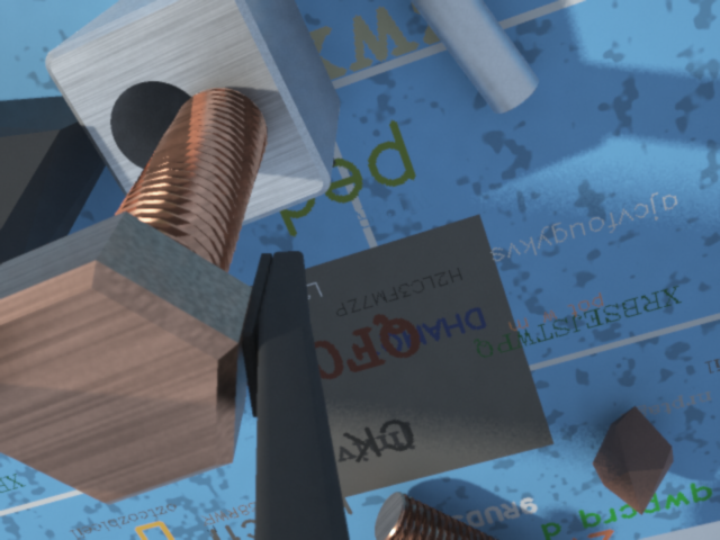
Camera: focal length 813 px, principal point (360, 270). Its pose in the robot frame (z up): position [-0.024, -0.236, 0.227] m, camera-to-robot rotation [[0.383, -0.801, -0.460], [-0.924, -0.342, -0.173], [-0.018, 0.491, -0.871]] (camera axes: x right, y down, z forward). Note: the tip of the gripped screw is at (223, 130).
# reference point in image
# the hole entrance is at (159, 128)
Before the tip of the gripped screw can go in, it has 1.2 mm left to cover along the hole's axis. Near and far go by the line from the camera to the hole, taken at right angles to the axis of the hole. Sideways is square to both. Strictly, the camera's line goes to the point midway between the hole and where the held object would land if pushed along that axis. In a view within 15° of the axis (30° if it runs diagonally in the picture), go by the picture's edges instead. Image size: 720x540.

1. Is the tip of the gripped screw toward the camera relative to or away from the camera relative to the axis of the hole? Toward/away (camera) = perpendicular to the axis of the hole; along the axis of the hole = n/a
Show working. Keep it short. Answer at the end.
Tip at (223, 130), hole at (159, 128)
Gap along the axis ≈ 1.2 mm
Pushed straight in, it lands at (224, 128)
Its miss has a component of 33.8 px toward the camera
Scale that way ≈ 4.21 px/mm
Offset = 33.8 / 4.21 = 8.0 mm
Answer: toward
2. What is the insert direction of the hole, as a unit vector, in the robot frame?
[0.00, 0.00, -1.00]
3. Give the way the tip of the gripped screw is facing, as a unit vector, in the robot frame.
[-0.01, 0.01, -1.00]
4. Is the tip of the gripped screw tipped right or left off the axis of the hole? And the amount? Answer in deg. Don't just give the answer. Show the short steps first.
Tip at (223, 130)
50 mm back along its center line: (176, 233)
If it were straight, that would be at (172, 234)
The difference has a component of 2.1 px right
At about 6.26 px/mm, that's 2.1 / 6.26 = 0.3 mm
Its back end leans asin(0.3 / 50) = 0° that way
Answer: 0°
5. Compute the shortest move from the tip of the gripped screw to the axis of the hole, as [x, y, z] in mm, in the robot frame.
[-5.6, 13.1, 0.0]
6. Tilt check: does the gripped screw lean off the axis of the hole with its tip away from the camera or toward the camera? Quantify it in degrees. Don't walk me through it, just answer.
1° away
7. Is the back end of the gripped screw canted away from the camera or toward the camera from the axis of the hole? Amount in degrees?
1° toward
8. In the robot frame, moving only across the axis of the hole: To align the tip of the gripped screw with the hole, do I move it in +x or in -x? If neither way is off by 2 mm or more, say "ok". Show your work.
Move right ≈ -11.8 mm, along [-0.19, -0.98, 0.00]
Move away from the camera ≈ 8.0 mm, along [-0.98, 0.19, 0.00]
x: -11.8 × -0.19 + 8.0 × -0.98 = -5.6 mm
Answer: -x
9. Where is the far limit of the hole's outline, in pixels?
(138, 166)
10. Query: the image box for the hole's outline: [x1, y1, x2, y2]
[110, 81, 207, 174]
